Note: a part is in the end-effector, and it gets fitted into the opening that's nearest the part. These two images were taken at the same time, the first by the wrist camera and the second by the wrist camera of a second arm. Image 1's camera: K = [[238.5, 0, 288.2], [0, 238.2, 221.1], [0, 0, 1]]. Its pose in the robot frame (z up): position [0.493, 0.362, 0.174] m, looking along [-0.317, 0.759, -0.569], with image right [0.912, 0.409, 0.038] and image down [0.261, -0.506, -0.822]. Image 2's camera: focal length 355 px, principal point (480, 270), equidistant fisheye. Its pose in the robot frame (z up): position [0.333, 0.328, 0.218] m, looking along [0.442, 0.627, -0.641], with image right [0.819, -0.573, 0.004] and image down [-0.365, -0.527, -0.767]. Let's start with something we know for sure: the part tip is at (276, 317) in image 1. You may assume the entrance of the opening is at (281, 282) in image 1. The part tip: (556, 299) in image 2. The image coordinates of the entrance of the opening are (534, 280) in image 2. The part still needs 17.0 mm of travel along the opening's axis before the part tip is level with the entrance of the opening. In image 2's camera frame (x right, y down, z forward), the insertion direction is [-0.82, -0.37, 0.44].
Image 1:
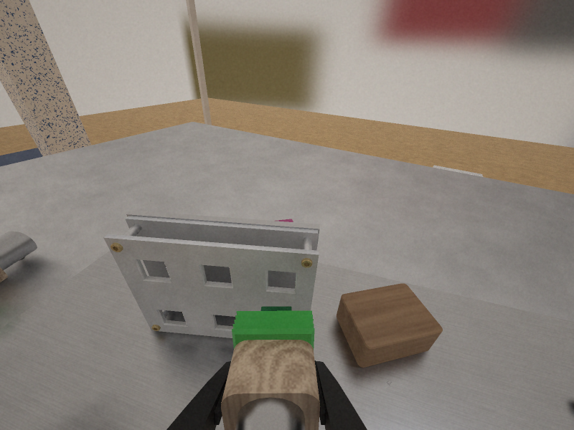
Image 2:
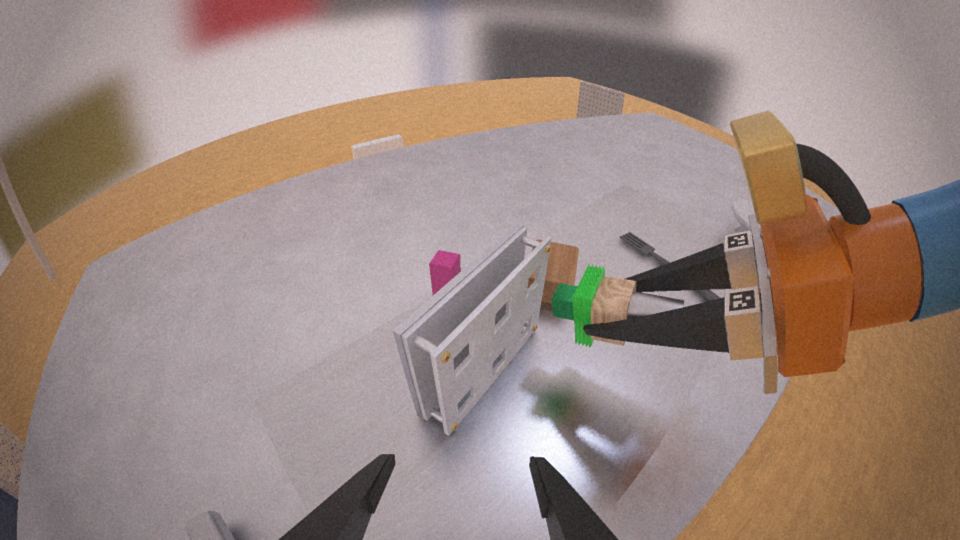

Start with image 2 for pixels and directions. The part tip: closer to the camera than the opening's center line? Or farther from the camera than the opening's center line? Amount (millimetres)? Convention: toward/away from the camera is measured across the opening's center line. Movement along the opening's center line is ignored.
farther, 4.7 mm
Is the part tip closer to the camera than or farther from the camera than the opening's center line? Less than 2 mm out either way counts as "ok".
farther
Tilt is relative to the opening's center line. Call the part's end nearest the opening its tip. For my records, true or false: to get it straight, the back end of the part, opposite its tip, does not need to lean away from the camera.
False
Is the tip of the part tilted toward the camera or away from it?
away
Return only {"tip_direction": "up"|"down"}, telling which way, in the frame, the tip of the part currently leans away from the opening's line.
{"tip_direction": "down"}
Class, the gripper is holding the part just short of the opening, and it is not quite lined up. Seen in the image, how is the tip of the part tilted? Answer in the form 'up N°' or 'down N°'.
down 12.6°
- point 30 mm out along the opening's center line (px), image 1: (274, 334)
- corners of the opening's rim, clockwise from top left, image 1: (266, 271), (296, 273), (294, 292), (267, 290)
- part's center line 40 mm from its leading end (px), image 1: (272, 401)
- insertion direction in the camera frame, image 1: [0.08, -0.56, 0.82]
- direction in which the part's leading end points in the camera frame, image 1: [-0.01, -0.36, 0.93]
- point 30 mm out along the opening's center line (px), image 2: (577, 299)
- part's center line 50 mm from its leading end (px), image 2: (634, 314)
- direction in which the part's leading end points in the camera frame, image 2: [-0.84, -0.14, 0.53]
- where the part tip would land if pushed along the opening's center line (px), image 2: (532, 289)
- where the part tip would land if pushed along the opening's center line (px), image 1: (280, 290)
